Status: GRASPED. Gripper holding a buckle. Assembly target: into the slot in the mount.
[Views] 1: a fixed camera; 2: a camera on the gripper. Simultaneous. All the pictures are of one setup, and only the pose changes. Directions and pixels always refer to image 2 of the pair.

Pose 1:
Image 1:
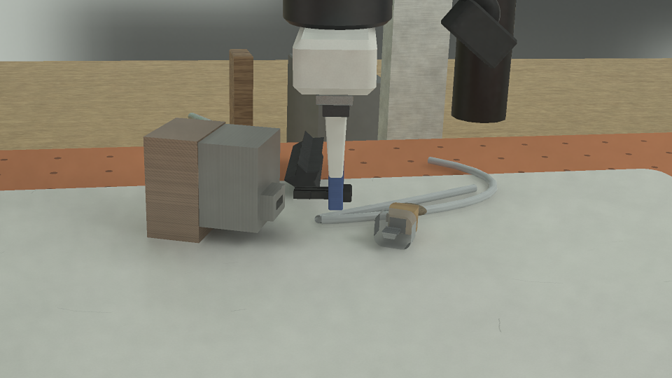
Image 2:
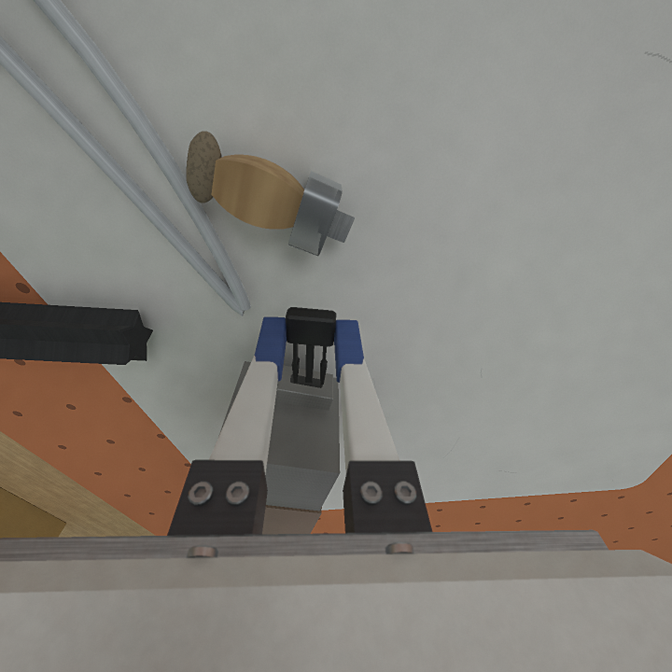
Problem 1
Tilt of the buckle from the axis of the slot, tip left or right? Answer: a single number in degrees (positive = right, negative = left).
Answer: 10
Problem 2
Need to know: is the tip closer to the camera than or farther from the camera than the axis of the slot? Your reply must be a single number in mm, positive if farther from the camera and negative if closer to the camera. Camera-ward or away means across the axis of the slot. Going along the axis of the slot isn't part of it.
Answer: -8.0
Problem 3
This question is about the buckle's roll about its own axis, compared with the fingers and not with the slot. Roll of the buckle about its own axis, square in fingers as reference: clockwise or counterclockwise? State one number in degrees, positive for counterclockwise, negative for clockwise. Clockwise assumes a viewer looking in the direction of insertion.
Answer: -5
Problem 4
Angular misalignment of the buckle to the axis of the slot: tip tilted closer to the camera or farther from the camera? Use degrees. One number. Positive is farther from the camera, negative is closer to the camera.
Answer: 3
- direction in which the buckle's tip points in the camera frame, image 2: [-0.07, 0.76, 0.65]

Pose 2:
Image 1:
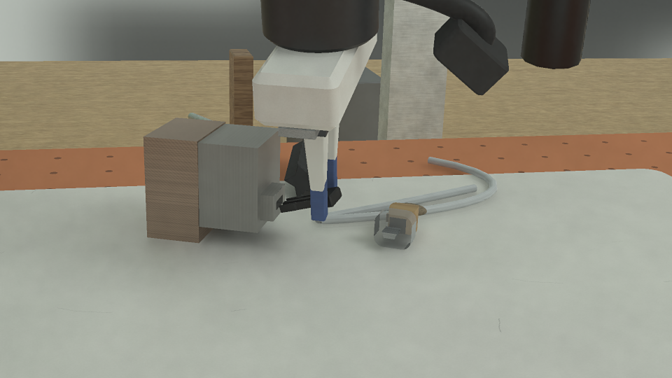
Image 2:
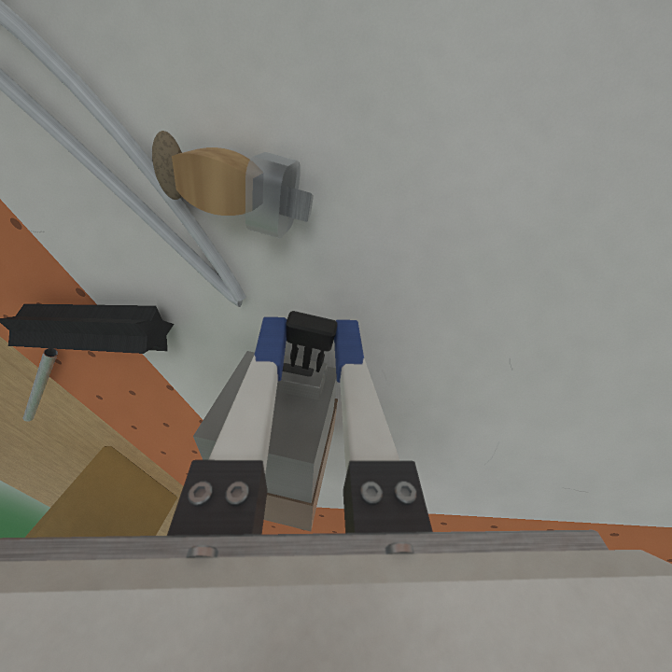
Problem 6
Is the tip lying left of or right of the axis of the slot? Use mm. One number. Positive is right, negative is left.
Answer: 4.7
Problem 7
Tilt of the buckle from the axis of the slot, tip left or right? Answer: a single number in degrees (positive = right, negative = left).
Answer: -3
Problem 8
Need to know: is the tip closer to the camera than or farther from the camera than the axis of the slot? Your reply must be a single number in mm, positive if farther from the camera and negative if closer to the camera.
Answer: -1.0
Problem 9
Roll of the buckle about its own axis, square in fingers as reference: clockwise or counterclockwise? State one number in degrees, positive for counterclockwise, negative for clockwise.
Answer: -11
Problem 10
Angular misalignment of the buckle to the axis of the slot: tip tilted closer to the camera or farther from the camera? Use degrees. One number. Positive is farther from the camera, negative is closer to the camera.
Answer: 19
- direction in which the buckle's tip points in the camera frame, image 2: [-0.14, 0.50, 0.86]

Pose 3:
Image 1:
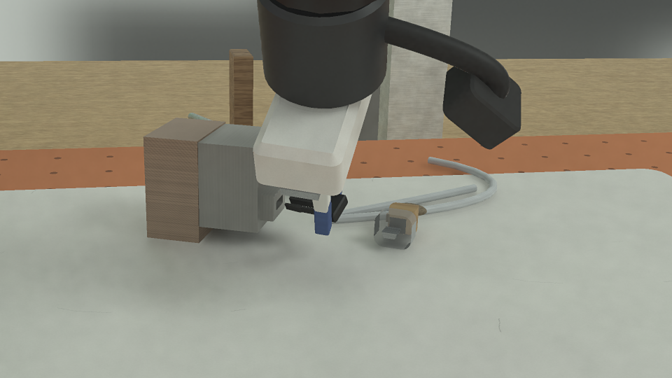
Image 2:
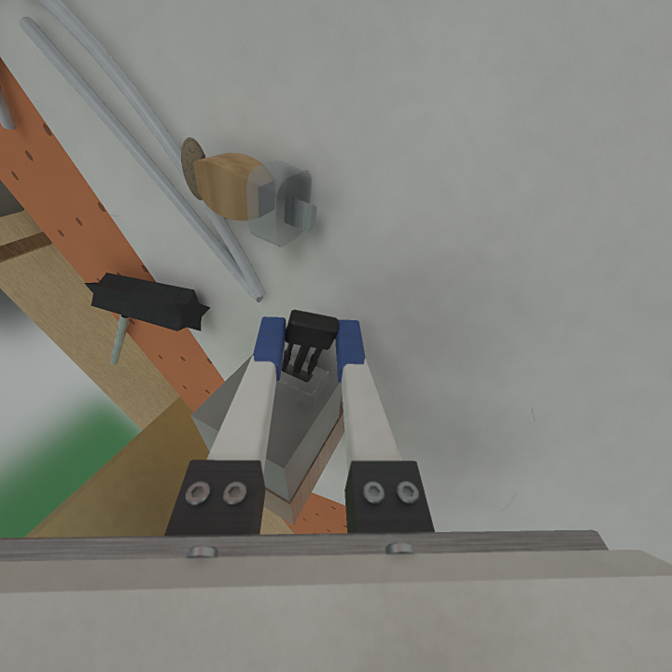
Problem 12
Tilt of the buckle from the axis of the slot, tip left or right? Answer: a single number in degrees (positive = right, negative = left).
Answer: -13
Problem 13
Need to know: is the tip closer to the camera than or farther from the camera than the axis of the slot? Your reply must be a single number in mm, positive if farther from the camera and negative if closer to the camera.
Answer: -4.8
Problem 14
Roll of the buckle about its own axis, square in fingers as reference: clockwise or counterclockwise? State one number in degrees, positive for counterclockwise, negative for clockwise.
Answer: -1
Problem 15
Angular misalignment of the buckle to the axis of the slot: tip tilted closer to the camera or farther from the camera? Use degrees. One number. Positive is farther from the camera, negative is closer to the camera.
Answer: 11
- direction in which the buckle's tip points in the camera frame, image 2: [-0.29, 0.57, 0.77]

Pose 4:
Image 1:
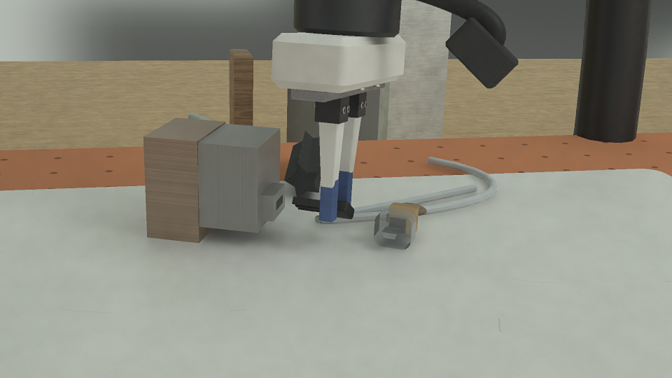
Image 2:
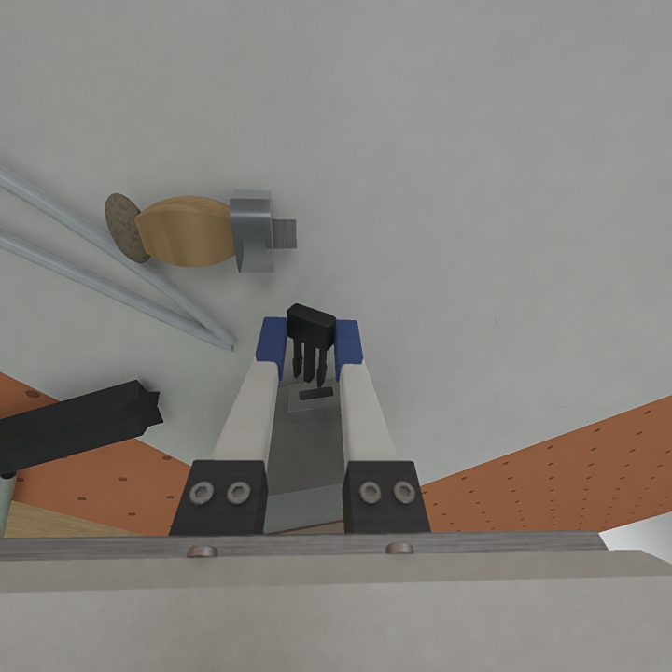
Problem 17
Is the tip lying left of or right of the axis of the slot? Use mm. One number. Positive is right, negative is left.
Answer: -2.3
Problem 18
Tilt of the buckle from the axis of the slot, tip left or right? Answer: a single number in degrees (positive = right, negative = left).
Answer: -8
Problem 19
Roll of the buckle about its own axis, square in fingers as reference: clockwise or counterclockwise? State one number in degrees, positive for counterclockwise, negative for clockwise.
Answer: -28
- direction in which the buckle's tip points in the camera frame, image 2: [-0.07, 0.76, 0.65]
